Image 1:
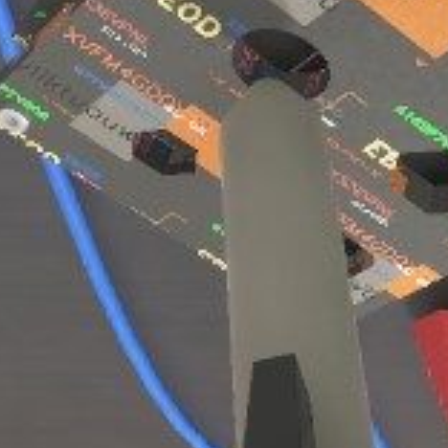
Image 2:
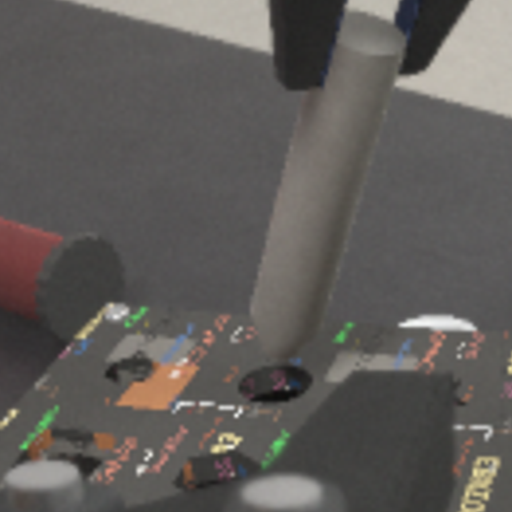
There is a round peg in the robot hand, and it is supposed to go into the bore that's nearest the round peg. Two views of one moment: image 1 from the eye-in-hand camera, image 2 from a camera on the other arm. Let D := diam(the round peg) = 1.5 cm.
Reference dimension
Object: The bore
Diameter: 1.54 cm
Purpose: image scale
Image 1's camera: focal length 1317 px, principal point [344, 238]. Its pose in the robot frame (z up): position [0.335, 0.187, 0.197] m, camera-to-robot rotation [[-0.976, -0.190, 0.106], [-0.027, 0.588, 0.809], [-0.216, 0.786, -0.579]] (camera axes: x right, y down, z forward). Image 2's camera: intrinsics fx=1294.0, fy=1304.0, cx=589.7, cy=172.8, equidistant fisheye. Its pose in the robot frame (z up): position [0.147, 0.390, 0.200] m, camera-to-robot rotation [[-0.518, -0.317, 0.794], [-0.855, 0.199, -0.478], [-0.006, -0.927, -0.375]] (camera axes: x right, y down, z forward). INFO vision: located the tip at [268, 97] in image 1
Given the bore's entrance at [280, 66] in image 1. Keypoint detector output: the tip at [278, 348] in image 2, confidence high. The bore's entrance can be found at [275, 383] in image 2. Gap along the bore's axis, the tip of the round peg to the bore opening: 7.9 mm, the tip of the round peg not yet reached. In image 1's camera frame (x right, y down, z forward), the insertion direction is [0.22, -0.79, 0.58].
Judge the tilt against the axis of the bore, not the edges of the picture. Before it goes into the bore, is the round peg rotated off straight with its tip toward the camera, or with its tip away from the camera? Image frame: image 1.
It's rotated with its tip away from the camera.
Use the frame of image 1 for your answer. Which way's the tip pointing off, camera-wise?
Away from the camera.
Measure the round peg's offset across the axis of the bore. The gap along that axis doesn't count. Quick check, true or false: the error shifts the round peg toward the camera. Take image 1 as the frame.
True
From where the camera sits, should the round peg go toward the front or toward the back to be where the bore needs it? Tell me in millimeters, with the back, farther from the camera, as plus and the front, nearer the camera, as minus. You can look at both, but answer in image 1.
+2 mm
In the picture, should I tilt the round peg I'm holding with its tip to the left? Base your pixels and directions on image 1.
No
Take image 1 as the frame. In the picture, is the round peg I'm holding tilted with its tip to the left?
Yes
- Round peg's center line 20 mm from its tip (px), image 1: [277, 185]
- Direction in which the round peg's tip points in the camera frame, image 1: [-0.11, -0.67, 0.74]
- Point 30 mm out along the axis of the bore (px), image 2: [258, 250]
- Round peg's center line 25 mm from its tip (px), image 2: [303, 252]
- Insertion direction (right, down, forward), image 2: [0.01, 0.93, 0.37]
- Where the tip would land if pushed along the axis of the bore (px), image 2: [283, 382]
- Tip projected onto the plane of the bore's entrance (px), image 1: [281, 59]
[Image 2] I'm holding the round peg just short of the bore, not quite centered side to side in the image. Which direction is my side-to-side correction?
Leftward.
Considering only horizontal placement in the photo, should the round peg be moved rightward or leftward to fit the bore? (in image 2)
It should be moved leftward.
